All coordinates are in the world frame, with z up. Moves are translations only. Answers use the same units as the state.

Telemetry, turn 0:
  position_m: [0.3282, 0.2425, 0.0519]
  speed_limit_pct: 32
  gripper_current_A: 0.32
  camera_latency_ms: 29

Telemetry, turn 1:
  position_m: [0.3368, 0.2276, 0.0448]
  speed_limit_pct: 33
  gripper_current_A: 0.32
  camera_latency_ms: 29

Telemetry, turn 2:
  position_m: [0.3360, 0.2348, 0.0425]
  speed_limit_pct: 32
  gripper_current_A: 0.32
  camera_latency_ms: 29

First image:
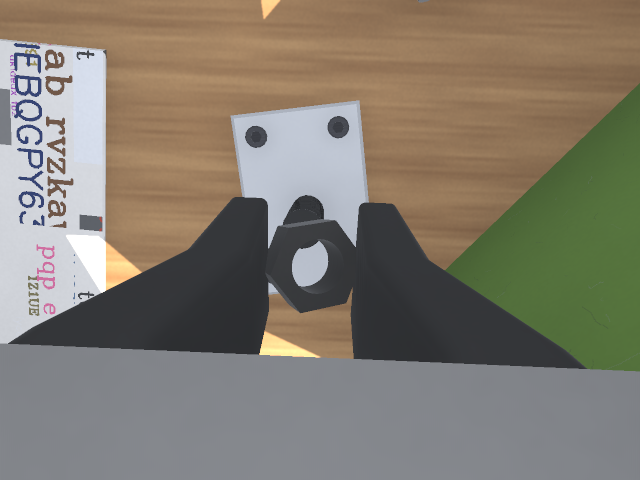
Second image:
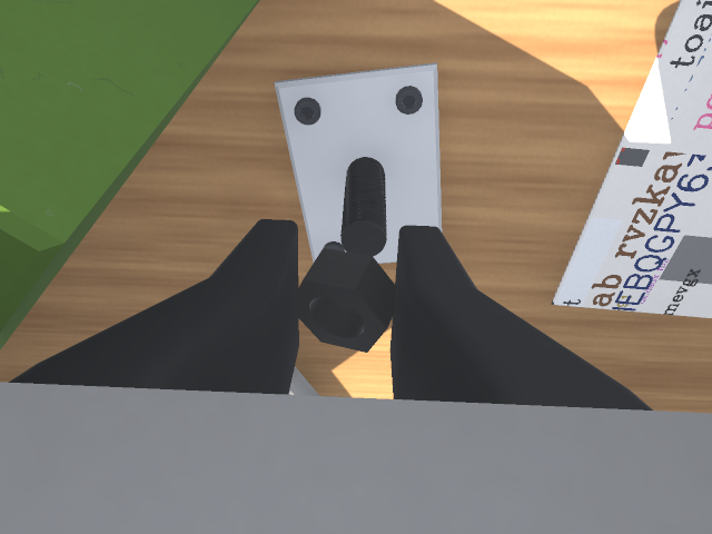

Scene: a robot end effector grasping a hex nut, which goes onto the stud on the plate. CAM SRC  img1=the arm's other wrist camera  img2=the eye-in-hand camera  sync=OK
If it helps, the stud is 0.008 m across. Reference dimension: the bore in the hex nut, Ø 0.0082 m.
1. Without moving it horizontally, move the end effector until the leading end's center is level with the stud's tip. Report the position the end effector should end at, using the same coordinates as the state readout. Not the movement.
[0.3360, 0.2348, 0.0280]
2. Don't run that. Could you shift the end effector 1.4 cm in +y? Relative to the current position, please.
[0.0000, 0.0140, 0.0000]
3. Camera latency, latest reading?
29 ms
